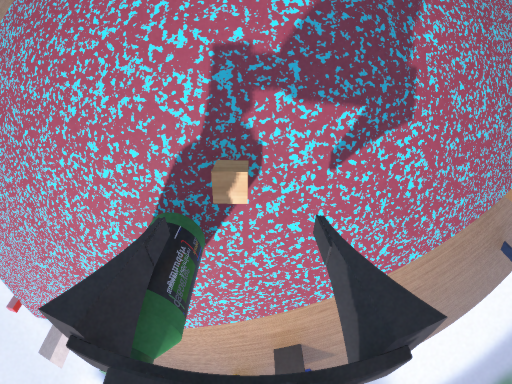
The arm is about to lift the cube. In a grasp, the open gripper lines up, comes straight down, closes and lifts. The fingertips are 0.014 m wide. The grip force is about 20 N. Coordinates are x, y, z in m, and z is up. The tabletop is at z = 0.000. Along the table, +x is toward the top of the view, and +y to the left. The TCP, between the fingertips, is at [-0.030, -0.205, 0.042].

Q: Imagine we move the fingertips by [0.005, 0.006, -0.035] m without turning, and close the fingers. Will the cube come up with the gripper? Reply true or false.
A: true
